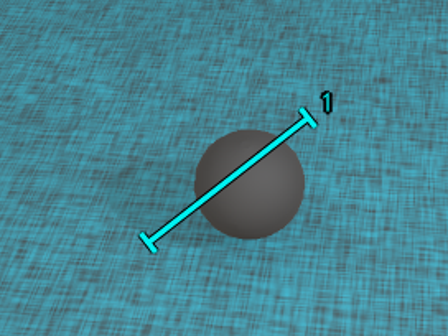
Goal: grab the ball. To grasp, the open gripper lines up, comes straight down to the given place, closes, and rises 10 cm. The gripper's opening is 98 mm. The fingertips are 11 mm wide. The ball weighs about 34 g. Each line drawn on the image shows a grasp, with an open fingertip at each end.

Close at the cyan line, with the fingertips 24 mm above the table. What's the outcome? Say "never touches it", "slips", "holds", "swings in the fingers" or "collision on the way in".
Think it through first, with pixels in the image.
Open fingertips: (148, 242) and (308, 117)
Way in: clear.
The fingers overlap it by 23 mm from their tips.
Width at the pads: 45 mm
Once gripped, the pads press on it about 15° from head-on.
Weight: about 34 g
Center of mass: (249, 184), 8 mm horizontally from the middle of where it's gripped
The pads can hold that.
Answer: holds
